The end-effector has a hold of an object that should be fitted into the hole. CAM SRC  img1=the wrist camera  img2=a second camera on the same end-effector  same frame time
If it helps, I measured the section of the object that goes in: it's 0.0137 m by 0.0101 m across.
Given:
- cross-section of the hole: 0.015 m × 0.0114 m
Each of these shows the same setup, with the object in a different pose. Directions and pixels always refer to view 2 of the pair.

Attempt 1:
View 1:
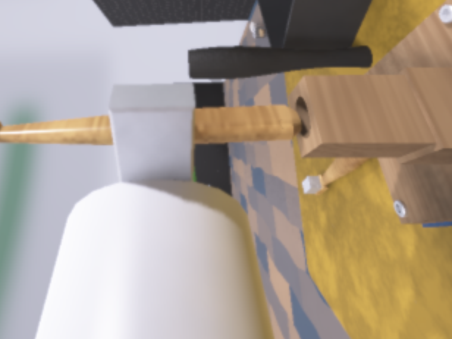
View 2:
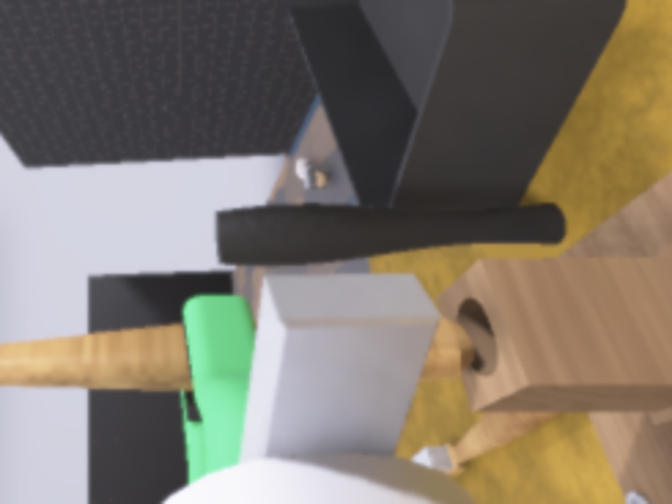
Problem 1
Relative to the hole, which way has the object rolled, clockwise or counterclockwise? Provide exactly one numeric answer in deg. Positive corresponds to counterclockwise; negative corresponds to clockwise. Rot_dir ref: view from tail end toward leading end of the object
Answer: 26
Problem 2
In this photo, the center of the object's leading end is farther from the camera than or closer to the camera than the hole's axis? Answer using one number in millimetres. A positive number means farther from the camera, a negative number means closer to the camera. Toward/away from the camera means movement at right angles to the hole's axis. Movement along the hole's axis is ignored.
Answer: 5

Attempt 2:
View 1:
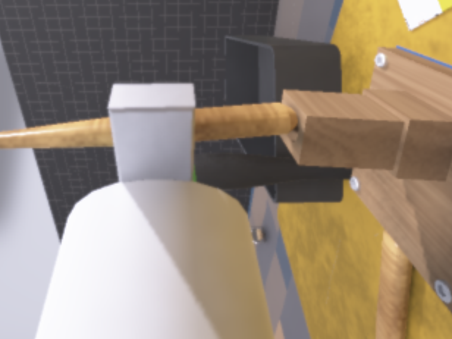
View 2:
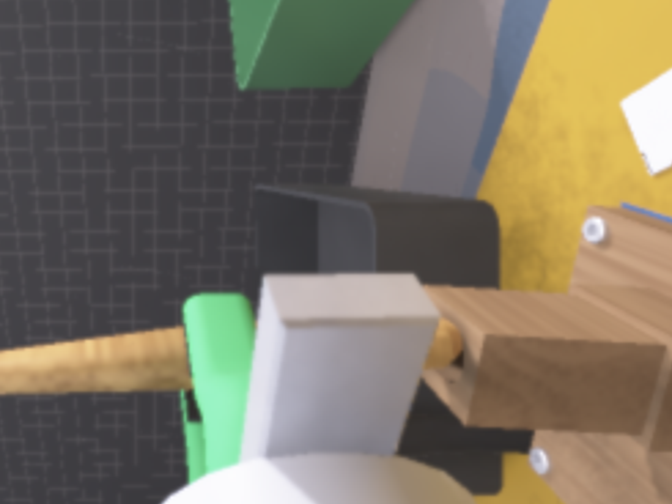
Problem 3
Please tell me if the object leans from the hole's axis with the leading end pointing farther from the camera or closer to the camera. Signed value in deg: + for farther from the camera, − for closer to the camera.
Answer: 2
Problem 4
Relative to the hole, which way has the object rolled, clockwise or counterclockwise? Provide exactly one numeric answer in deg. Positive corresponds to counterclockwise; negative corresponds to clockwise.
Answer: -1
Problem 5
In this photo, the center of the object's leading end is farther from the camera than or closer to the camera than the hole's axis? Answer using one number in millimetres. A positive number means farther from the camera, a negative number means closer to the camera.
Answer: -5

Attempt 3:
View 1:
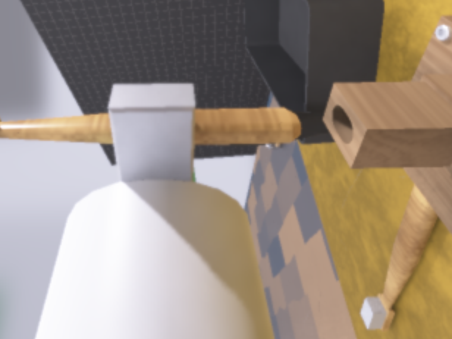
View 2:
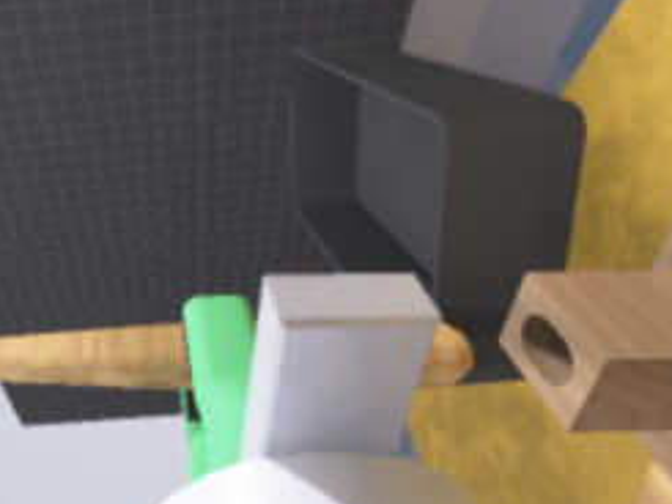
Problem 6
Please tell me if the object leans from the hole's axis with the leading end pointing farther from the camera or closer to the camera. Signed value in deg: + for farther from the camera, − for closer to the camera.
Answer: 0
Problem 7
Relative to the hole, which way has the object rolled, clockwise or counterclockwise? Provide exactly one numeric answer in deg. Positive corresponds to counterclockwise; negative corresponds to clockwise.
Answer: 0
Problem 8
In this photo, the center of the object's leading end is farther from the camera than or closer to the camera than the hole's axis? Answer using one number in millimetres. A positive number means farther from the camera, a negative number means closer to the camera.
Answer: 0

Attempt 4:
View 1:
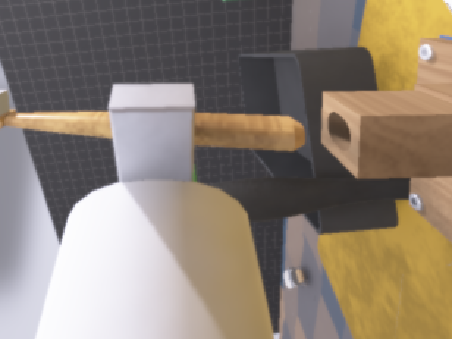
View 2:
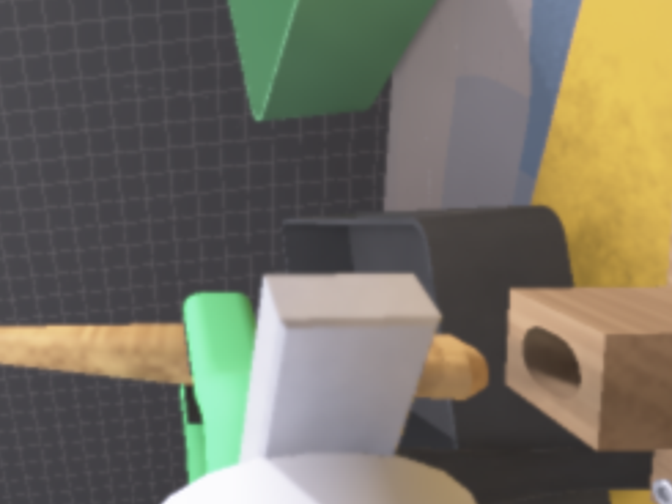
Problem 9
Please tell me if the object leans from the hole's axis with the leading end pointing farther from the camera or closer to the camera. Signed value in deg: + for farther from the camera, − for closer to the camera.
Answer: -7
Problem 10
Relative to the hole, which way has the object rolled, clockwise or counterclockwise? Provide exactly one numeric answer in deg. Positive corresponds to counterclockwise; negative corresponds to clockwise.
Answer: -1
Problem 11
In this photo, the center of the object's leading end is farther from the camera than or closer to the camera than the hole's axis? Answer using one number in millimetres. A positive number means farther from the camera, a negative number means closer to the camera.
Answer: 4

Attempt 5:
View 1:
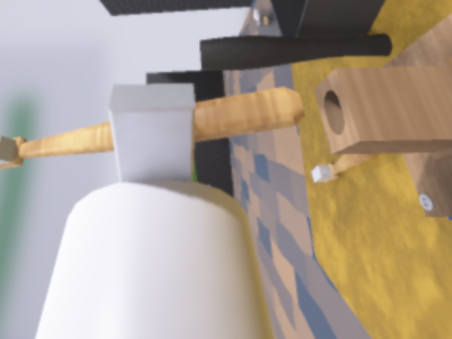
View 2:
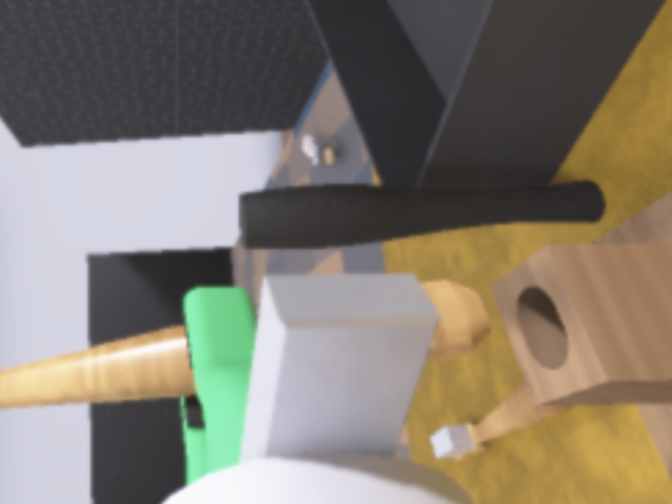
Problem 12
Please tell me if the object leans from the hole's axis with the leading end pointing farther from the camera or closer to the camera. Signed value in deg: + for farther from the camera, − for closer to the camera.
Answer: -17
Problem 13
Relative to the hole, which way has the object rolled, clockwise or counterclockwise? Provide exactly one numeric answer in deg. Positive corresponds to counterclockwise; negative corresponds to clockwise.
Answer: 0
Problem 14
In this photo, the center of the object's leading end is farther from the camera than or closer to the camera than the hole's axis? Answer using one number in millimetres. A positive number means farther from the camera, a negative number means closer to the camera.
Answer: -1

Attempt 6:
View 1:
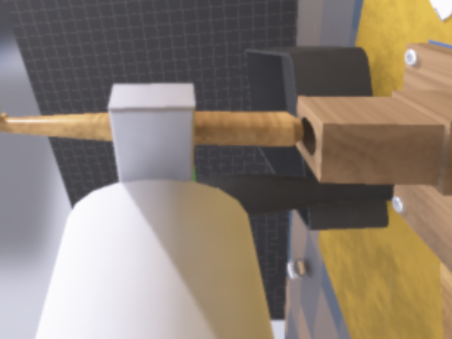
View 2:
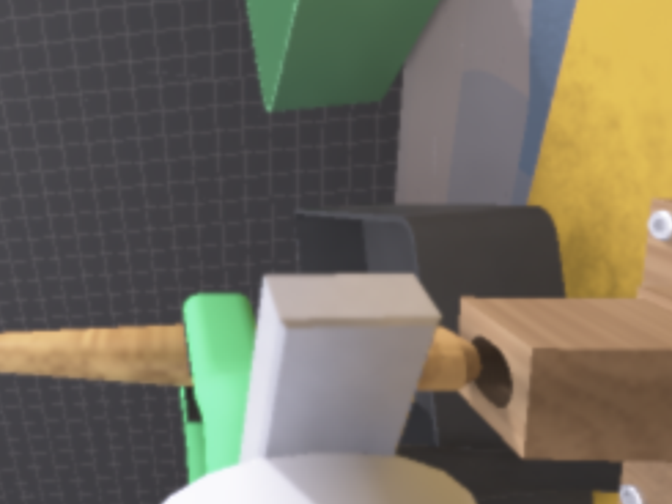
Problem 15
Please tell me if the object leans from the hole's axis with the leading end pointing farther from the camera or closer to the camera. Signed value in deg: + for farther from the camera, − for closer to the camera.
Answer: 0
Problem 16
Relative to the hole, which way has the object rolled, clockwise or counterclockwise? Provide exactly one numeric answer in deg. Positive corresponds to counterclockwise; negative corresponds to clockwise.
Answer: -3
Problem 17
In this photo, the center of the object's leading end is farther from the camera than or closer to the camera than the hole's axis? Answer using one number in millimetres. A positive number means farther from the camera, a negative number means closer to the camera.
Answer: 4
